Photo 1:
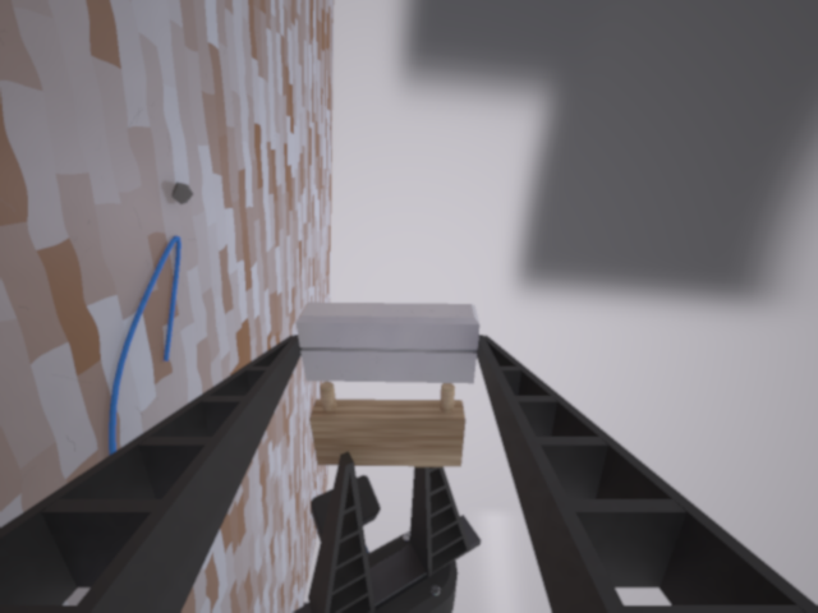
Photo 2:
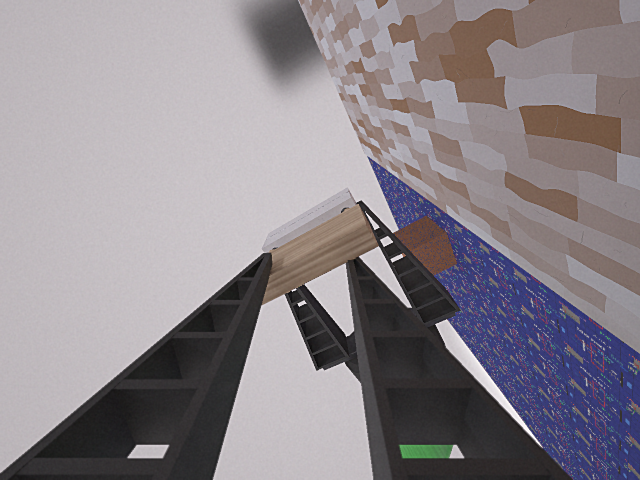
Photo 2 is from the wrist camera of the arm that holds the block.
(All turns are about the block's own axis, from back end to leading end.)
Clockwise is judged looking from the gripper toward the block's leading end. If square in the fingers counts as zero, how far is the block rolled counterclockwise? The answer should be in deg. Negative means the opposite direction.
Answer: 29.5
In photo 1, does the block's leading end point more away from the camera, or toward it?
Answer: Toward
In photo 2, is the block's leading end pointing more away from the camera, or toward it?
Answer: Away
